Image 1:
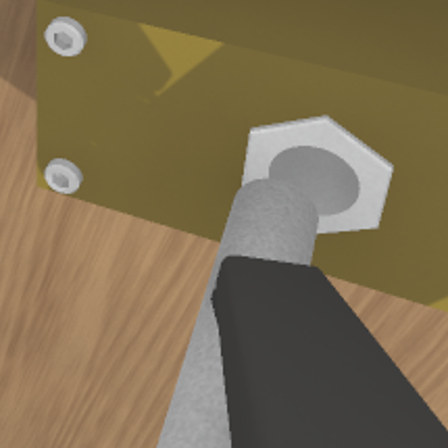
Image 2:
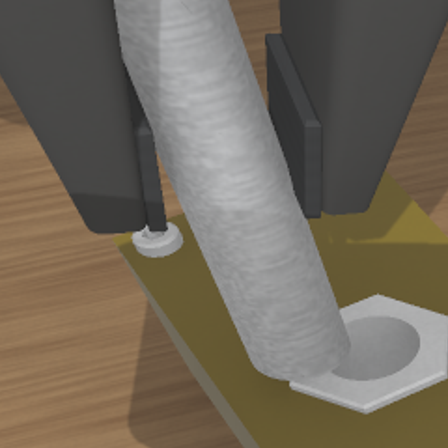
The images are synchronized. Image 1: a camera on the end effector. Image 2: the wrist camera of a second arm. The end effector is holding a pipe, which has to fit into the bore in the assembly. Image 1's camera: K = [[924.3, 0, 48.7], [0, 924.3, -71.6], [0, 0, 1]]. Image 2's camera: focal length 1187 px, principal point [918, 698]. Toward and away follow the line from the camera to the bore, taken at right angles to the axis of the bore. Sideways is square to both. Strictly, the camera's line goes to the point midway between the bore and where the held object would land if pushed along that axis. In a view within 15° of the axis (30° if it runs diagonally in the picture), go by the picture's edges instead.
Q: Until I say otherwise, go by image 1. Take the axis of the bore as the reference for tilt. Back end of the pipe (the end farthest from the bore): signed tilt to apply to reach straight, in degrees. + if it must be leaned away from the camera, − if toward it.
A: 3°
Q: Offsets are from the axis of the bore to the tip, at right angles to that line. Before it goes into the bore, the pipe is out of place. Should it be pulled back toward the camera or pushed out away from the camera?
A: Pulled back
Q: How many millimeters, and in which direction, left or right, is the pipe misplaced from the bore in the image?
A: 4.5 mm, left
